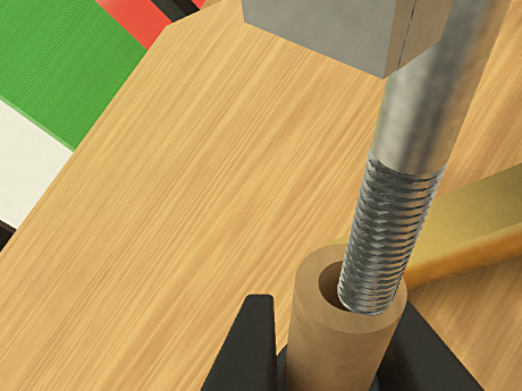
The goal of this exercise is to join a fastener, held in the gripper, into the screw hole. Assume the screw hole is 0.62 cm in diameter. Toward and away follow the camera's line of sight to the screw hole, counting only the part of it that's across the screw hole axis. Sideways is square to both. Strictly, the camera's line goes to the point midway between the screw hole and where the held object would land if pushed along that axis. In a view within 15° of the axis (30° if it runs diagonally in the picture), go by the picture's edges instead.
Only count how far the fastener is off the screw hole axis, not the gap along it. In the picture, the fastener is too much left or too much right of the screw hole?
Too much right

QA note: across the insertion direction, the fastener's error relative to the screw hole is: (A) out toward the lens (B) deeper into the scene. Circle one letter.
A

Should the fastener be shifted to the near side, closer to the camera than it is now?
No

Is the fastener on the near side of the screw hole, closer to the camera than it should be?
Yes
